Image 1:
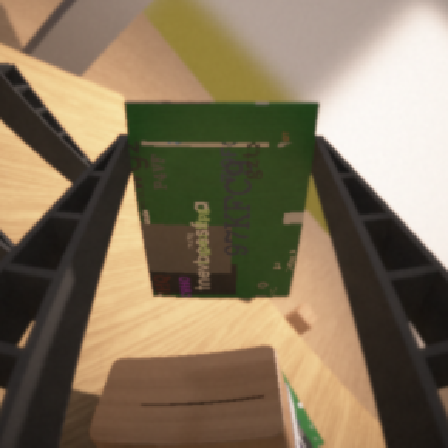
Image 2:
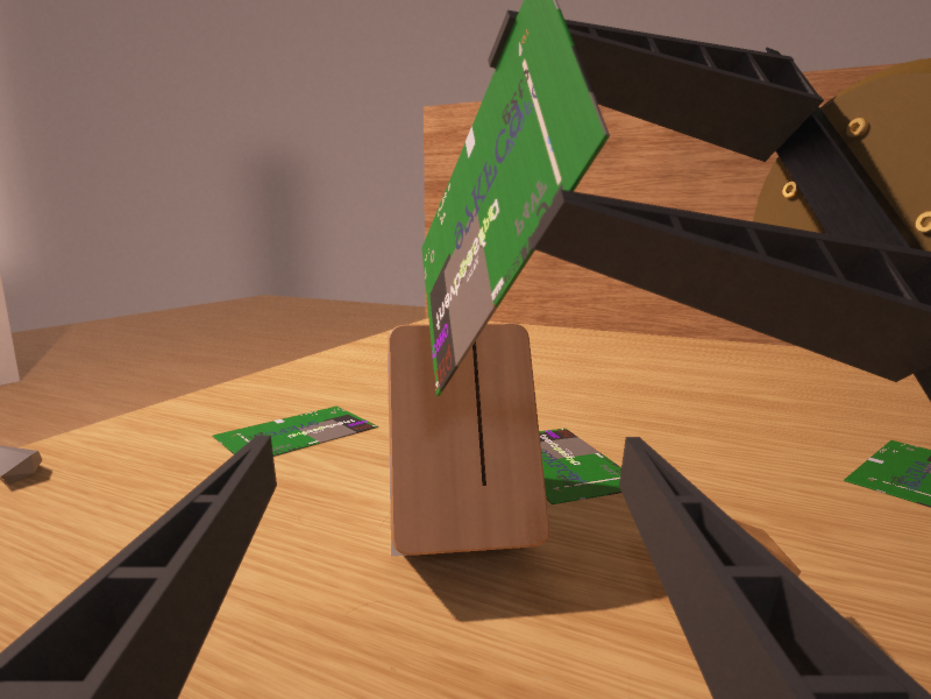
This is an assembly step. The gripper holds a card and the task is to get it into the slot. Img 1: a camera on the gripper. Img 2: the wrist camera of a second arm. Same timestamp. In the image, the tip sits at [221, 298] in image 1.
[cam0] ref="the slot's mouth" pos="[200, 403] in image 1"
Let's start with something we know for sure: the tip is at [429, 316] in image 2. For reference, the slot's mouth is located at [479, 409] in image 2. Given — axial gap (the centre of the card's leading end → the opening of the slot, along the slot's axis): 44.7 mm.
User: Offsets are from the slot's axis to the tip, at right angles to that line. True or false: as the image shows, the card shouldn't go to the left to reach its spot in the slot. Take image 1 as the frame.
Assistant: False
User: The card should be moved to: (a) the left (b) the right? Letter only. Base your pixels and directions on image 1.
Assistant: a
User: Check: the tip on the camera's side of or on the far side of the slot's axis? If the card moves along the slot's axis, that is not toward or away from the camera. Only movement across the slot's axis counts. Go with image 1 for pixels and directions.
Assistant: far side
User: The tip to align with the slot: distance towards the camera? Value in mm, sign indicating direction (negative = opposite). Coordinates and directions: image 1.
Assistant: 13
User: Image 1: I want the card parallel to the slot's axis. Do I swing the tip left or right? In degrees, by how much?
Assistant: right, 8 deg
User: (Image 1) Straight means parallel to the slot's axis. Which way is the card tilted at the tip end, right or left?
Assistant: Left
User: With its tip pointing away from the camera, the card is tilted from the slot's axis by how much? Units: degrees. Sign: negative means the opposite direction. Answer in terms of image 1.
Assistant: 18
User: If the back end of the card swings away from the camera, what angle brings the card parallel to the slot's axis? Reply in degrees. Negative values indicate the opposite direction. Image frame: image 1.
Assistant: 18
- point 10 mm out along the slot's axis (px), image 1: [193, 390]
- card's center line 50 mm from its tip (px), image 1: [221, 205]
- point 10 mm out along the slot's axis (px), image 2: [482, 403]
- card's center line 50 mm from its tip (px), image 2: [492, 189]
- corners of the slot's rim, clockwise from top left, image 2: [472, 342], [476, 342], [486, 483], [482, 483]
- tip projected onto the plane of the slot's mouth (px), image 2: [423, 361]
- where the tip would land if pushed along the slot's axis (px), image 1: [244, 366]
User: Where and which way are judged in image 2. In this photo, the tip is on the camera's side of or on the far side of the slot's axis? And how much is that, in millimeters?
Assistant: far side, 11 mm
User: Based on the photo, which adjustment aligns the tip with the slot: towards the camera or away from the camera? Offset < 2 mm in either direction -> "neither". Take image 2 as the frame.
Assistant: towards
